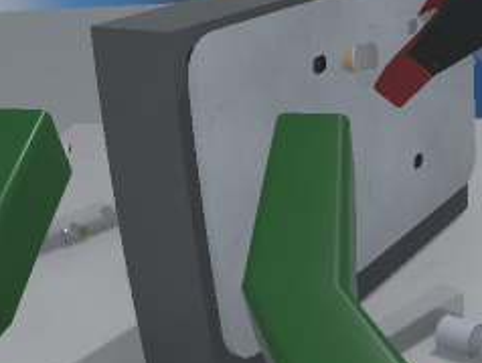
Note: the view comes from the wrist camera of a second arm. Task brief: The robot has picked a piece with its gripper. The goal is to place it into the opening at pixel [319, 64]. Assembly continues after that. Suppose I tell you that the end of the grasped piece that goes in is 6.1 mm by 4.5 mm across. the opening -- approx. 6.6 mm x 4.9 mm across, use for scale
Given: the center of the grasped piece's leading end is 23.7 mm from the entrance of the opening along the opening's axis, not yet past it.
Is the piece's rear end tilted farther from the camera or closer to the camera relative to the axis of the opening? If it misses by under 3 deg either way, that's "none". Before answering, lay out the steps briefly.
If it were straight, the piece would be seen about 58° from end-on
It's seen about 65° from end-on
Its rear end leans 65 - 58 = 7° farther from the camera, so its tip points closer to the camera
Answer: Farther
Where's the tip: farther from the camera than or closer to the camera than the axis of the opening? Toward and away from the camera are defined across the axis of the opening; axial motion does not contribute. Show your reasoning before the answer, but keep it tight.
Tip at (344, 61), opening at (319, 64)
Gap along the axis ≈ 23.7 mm
Pushed straight in, it lands at (266, 54)
Its miss has a component of 54.2 px closer to the camera
Scale that way ≈ 2.19 px/mm
Offset = 54.2 / 2.19 = 24.7 mm
Answer: Closer
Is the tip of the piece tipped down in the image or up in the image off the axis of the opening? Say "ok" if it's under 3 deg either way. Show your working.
Tip at (344, 61)
10 mm back along its center line: (382, 53)
If it were straight, that would be at (380, 65)
The difference has a component of 12.1 px up in the image
At about 4.29 px/mm, that's 12.1 / 4.29 = 2.8 mm
Its rear end leans asin(2.8 / 10) = 16° that way, so its tip points down in the image
Answer: Down
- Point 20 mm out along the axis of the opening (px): (382, 70)
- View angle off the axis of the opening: 56 deg
